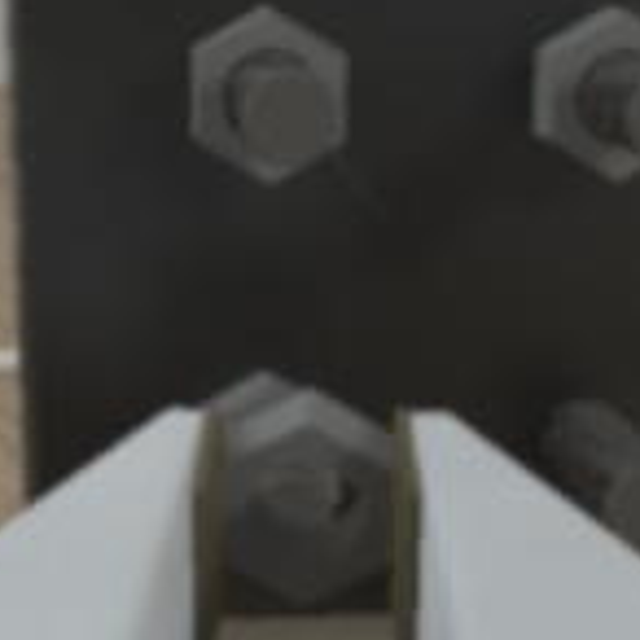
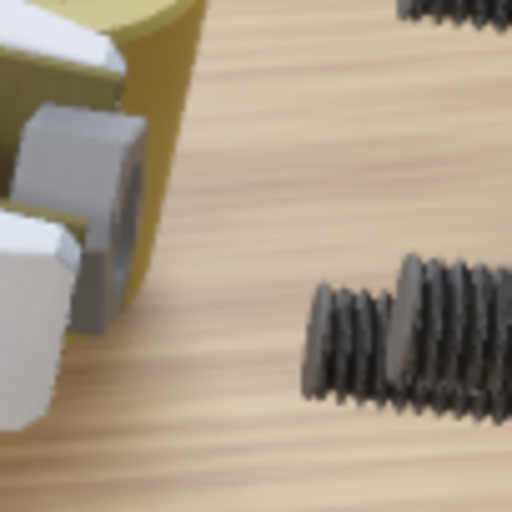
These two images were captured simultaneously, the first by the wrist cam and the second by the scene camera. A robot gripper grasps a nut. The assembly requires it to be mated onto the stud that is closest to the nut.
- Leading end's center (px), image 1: (309, 476)
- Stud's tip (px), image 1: (287, 519)
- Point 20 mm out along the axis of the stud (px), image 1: (317, 605)
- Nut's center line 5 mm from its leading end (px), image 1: (306, 505)
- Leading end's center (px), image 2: (126, 228)
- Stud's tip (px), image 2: (310, 340)
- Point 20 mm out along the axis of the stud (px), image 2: (4, 298)
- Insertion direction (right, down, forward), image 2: [0.99, 0.14, -0.07]
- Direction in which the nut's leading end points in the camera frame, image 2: [0.95, 0.16, -0.27]
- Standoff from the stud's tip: 13.2 mm
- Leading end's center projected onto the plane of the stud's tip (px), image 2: (332, 256)
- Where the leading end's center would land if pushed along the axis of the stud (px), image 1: (290, 429)
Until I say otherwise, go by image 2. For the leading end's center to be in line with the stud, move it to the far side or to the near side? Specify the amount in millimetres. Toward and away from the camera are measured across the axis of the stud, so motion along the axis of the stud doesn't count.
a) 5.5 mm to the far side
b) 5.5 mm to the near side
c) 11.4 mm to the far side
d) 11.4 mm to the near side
a
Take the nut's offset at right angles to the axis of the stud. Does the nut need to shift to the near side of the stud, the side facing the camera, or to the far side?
far
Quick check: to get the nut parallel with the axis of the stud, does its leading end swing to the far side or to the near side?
Far side
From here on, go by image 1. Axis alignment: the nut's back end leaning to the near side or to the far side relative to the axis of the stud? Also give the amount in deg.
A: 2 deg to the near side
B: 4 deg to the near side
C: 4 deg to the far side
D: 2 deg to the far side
C
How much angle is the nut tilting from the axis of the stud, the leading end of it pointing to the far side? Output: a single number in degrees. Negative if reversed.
-4
